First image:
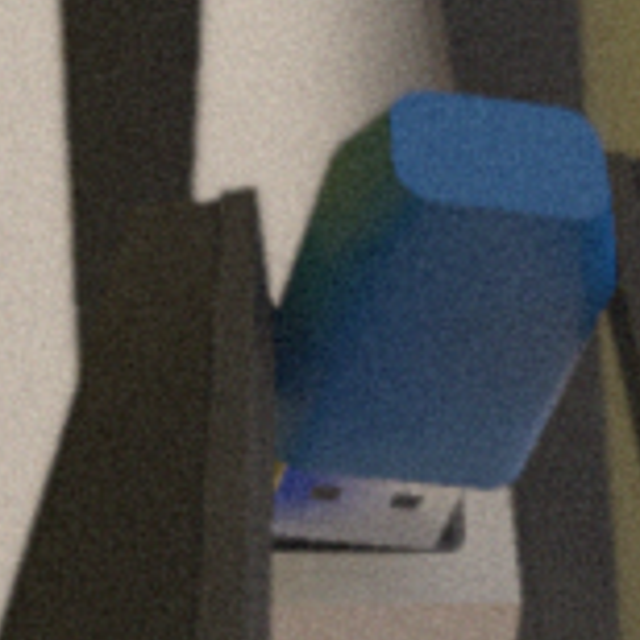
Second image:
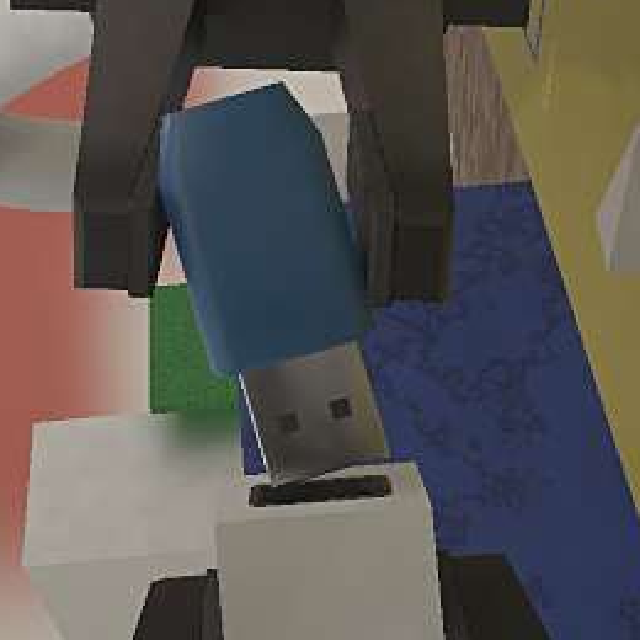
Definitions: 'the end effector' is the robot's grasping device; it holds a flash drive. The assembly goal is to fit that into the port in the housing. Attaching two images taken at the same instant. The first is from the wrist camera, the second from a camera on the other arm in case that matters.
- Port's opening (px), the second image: (319, 490)

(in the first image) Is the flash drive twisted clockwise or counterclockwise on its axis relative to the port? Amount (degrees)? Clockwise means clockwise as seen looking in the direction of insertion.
0°
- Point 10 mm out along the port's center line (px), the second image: (310, 387)
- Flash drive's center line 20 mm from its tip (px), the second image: (273, 270)

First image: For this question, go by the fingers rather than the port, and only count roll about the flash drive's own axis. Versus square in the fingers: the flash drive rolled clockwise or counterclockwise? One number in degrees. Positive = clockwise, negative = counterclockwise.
1
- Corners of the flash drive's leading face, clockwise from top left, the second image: (272, 475), (386, 442), (390, 456), (271, 490)
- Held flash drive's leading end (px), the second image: (330, 465)
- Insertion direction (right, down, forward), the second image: [0.09, 1.00, -0.04]
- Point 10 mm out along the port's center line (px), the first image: (367, 421)
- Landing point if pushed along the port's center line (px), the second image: (332, 485)

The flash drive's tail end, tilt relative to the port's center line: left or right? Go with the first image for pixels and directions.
Right

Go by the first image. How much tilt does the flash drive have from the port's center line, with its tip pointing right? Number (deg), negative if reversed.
-11

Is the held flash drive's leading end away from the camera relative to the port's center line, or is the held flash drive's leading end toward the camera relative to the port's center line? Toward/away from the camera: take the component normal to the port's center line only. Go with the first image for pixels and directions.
Toward

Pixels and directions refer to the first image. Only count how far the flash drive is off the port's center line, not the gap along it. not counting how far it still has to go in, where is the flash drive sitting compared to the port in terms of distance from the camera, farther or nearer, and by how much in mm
nearer, 1 mm
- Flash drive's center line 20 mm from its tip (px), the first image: (419, 335)
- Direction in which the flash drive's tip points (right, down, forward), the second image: [0.28, 0.96, -0.05]
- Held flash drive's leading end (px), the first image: (344, 508)
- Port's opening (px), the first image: (361, 505)
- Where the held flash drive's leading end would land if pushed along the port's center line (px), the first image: (342, 523)
